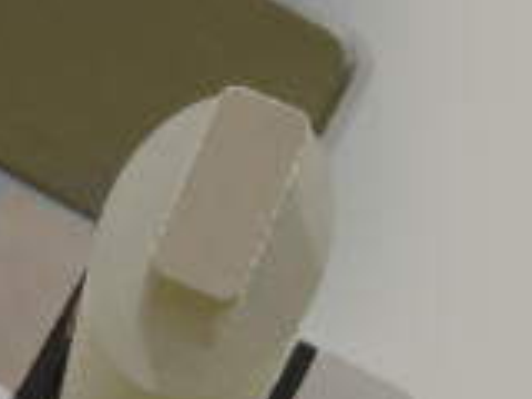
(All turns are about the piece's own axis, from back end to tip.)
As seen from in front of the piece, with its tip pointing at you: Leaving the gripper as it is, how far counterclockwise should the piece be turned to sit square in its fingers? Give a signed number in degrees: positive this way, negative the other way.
-5

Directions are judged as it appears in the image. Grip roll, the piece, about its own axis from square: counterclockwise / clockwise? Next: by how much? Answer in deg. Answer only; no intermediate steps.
5° counterclockwise

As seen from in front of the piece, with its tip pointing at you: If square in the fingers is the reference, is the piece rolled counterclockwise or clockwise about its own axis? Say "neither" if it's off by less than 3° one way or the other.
counterclockwise

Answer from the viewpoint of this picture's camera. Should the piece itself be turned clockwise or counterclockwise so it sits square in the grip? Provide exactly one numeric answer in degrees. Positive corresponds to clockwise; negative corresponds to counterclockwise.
5
